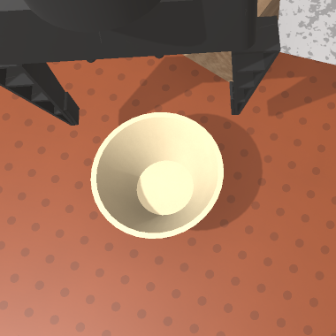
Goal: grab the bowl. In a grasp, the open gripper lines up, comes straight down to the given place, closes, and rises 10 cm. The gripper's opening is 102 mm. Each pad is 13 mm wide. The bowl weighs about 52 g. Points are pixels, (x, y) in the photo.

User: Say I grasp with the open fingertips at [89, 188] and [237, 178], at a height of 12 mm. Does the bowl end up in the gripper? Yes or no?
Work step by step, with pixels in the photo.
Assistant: Way in: clear.
The fingers overlap it by 27 mm from their tips.
Width at the pads: 82 mm
Once gripped, the pads press on it about 25° from head-on.
Weight: about 52 g
Center of mass: [162, 181], 0 mm horizontally from the middle of where it's gripped
The pads can hold that.
Answer: Yes
